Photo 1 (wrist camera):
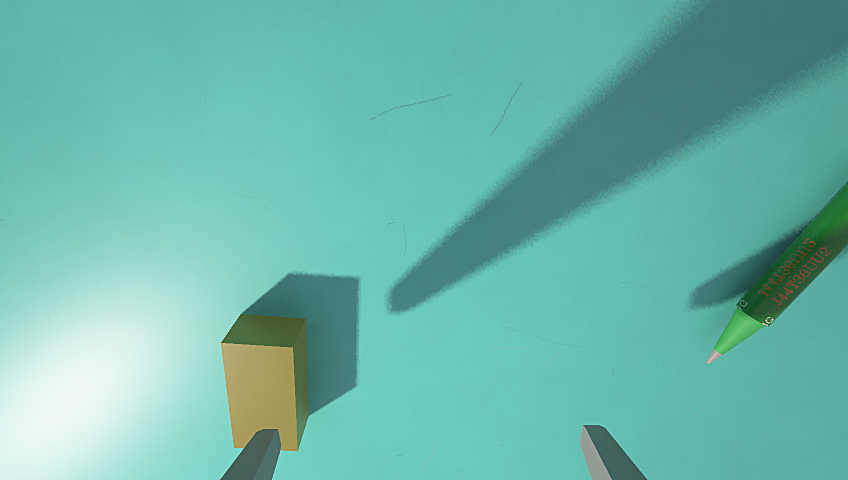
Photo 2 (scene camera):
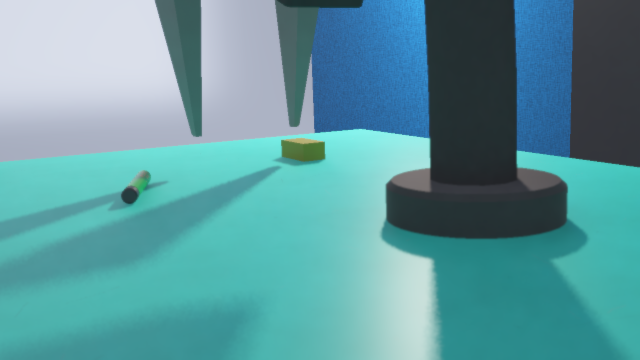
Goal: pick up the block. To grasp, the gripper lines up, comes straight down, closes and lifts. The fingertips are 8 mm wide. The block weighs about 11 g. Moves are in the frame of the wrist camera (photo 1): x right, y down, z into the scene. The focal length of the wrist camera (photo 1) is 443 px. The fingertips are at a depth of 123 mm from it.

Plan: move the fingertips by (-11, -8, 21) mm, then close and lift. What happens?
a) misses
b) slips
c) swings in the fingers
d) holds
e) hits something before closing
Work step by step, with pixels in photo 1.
Open fingertips: (267, 385) and (525, 381)
Their height above the table: 5 mm
Way in: a finger hits the block at (259, 414).
Answer: e
